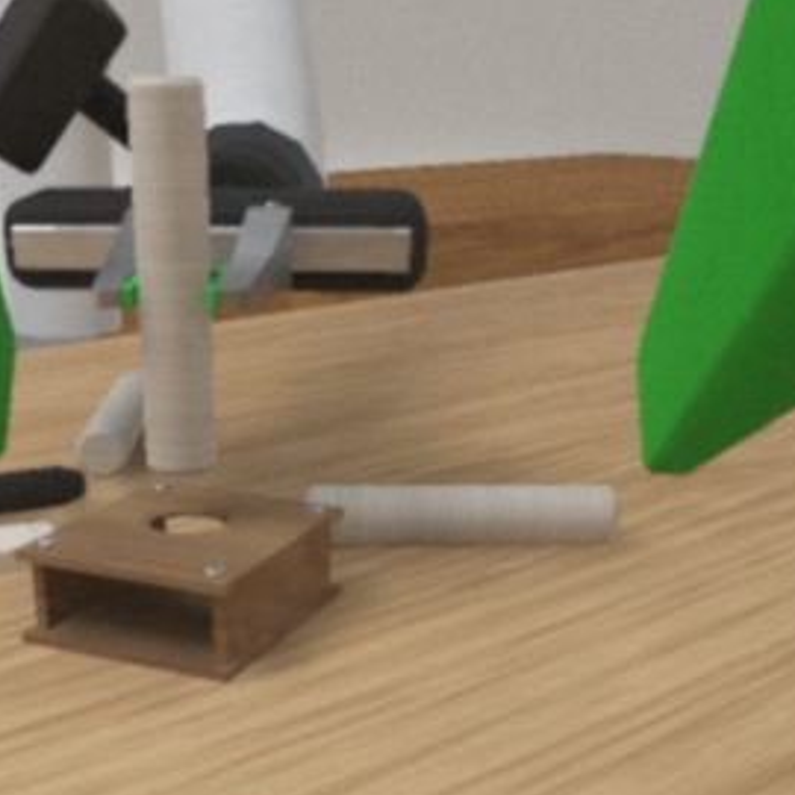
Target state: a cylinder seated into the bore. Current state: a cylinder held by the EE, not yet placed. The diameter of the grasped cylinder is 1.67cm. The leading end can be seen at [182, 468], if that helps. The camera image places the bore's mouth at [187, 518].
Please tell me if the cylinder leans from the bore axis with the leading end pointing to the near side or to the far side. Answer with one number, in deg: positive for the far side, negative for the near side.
0

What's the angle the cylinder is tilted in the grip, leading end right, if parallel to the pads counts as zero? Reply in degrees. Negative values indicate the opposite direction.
0

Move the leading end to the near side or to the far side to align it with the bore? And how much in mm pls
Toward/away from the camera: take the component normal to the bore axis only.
Unclear from this view: somewhere between 2.0 mm to the near side and 8.0 mm to the far side. A closer look or another angle would help.
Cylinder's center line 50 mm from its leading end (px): [173, 251]
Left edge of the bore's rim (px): [148, 519]
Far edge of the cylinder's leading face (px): [182, 460]
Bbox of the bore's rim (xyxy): [148, 507, 225, 530]
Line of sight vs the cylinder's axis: 75°
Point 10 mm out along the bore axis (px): [185, 478]

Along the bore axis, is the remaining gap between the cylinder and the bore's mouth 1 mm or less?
No
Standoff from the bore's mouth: 12.5 mm
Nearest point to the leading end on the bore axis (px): [185, 468]
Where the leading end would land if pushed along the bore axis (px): [184, 518]
